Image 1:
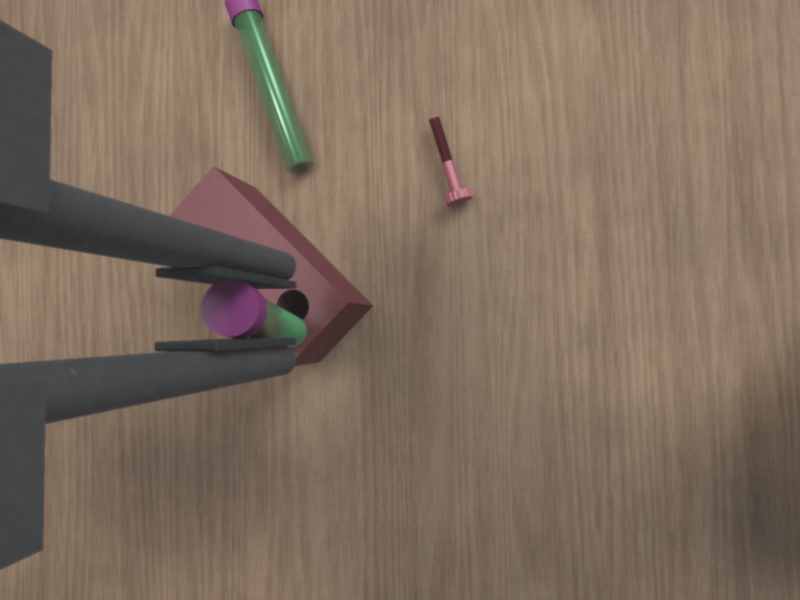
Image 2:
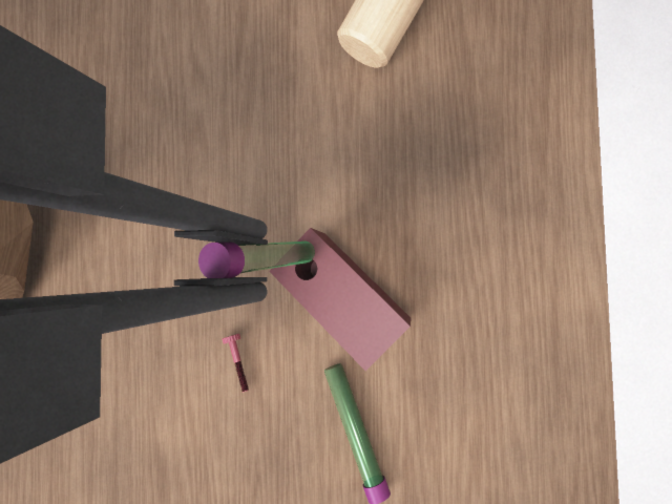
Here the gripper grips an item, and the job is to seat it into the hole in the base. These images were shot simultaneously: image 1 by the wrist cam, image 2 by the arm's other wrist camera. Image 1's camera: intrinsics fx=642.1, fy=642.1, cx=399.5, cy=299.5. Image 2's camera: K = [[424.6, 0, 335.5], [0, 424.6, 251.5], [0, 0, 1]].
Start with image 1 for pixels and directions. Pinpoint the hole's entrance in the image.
(292, 306)
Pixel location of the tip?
(291, 331)
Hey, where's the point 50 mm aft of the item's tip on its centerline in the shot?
(251, 315)
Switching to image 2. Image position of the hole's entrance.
(306, 268)
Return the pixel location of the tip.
(305, 251)
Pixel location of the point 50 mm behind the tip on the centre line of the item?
(245, 258)
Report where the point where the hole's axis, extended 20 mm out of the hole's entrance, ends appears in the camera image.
(294, 268)
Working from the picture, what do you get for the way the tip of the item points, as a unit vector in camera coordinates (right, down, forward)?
[0.36, -0.04, 0.93]
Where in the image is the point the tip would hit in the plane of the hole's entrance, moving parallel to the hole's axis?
(306, 251)
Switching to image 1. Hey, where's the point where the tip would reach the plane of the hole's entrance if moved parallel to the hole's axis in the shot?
(292, 331)
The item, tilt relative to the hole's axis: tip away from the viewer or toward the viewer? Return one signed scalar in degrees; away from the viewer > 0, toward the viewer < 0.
10
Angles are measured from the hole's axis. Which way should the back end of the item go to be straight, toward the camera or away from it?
Away from the camera, by 10°.
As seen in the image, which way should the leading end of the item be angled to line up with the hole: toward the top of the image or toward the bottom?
top
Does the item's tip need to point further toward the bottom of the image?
No
